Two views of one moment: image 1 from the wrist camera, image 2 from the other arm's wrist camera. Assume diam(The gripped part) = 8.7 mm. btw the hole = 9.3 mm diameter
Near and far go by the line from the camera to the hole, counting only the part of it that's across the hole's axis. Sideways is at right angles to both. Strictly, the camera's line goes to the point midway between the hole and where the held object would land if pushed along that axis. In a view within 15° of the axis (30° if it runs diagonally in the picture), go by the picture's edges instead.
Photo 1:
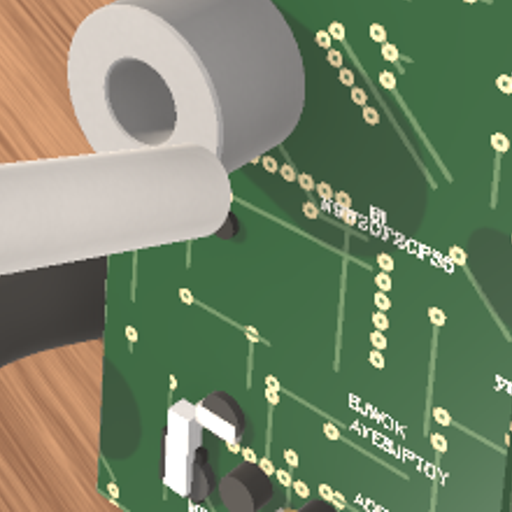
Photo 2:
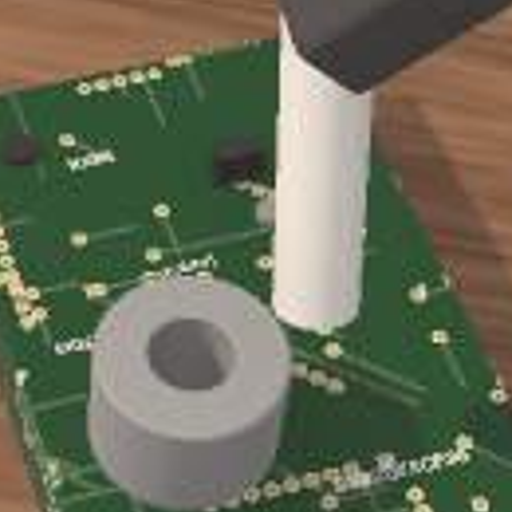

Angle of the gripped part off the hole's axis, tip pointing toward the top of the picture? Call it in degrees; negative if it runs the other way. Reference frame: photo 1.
-12
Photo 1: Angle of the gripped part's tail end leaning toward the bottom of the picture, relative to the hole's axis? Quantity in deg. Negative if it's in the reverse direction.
-12
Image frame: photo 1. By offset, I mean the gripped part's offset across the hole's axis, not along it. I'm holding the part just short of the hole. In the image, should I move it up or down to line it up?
up
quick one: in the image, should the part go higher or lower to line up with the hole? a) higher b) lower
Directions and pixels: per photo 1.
a
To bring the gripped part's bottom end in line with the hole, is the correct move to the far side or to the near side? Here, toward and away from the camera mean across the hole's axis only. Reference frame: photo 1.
far side
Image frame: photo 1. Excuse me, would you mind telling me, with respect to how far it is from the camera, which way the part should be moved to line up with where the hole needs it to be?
Farther from the camera
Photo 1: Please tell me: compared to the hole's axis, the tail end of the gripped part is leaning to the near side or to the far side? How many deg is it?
near side, 15°
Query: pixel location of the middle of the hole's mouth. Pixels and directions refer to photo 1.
(139, 102)
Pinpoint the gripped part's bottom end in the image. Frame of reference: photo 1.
(192, 190)
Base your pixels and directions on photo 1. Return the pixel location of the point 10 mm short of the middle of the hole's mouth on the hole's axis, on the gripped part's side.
(76, 135)
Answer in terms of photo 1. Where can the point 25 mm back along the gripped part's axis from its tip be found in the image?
(36, 213)
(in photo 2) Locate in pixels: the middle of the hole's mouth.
(192, 352)
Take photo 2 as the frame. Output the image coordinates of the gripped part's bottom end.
(315, 304)
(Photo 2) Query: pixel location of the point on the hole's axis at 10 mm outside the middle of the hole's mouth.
(200, 296)
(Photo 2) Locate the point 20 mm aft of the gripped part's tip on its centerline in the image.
(323, 135)
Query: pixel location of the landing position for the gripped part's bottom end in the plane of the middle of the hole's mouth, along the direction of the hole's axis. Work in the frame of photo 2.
(307, 341)
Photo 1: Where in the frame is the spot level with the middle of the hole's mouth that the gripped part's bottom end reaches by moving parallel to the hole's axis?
(232, 165)
